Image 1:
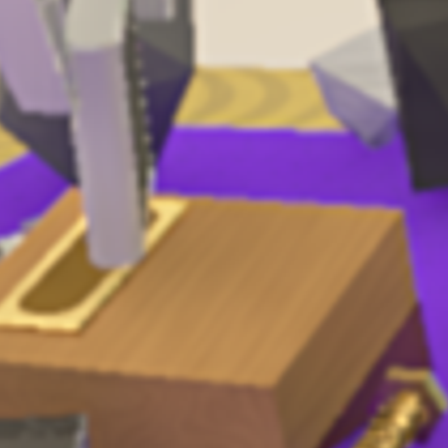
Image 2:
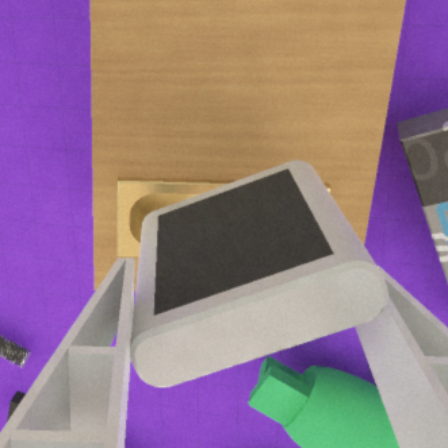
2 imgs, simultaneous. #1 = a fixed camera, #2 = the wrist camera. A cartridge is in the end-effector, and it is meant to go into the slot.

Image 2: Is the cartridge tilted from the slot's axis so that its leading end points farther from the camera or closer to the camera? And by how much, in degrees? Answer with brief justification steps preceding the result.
If it were straight, the cartridge would be seen about 28° from end-on
It's seen about 23° from end-on
Its back end leans 28 - 23 = 5° closer to the camera, so its leading end points farther from the camera
=> Farther, 5°
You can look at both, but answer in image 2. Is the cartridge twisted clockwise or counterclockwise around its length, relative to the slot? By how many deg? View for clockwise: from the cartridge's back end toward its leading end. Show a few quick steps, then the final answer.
Across its leading end, its midline runs from (148, 235) to (312, 176)
Matched to the slot, that would run from (142, 203) to (316, 208)
So it's rolled about 23° counterclockwise
=> Counterclockwise, 23°
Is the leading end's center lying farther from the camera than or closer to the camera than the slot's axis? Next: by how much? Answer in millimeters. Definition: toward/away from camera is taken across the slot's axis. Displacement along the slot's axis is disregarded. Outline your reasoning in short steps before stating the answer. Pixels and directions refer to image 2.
Image 2: leading end at (229, 206), slot at (221, 223)
Image 1: leading end at (122, 218), slot at (90, 258)
Let g be the gap along the axis, d the offset away from image 2's camera, and s the offset to the right in image 2
s ≈ 2.7 mm
In image 2 it looks -4.0 mm out along the axis: 0.5 g + 0.87 d - 0.01 s = -4.0
In image 1 it looks 7.3 mm out along the axis: 0.88 g + 0.17 d - 0.43 s = 7.3
Solving: g = 11.8 mm, d = -11.4 mm
=> Closer, 11.4 mm
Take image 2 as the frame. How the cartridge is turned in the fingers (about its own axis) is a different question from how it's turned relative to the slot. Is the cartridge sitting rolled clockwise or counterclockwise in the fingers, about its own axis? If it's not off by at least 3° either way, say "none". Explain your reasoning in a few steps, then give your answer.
Across its leading end, its midline runs from (148, 235) to (312, 176)
Square in the fingers, that would run from (142, 203) to (316, 208)
So it's rolled about 23° counterclockwise
=> Counterclockwise
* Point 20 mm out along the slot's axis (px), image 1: (72, 184)
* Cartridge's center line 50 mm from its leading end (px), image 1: (98, 24)
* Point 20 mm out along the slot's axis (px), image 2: (227, 262)
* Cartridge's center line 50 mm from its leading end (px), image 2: (253, 310)
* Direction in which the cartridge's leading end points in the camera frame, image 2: [0.02, -0.29, 0.96]
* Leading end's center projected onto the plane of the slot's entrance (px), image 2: (225, 185)
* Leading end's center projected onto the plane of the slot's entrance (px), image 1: (132, 262)
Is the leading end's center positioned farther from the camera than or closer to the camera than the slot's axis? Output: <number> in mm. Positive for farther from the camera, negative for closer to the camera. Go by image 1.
-6.7
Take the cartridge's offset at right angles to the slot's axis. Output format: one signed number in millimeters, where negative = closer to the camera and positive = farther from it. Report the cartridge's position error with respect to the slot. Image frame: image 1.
-6.7
